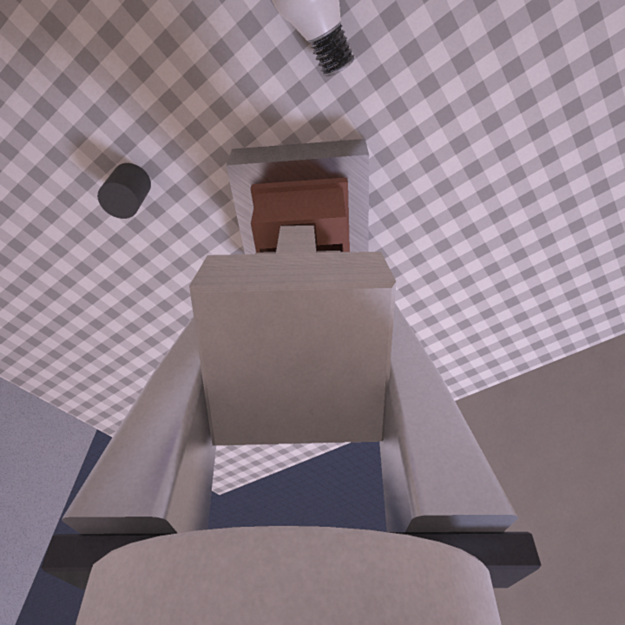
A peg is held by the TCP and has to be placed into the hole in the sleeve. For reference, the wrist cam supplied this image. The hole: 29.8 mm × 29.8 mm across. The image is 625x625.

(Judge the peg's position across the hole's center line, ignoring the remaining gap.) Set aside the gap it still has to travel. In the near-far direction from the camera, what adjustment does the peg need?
Move it farther from the camera.
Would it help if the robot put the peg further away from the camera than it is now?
Yes
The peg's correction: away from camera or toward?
Away from the camera.
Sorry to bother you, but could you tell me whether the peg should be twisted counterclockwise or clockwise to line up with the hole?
Counterclockwise
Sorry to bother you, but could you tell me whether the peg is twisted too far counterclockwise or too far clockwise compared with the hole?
Clockwise
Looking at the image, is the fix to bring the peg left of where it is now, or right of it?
The fix is to bring it right.
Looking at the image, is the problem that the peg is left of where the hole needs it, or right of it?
It's left of it.
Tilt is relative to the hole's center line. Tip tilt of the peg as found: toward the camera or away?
As found, the tip is tilted 16° away from the camera.
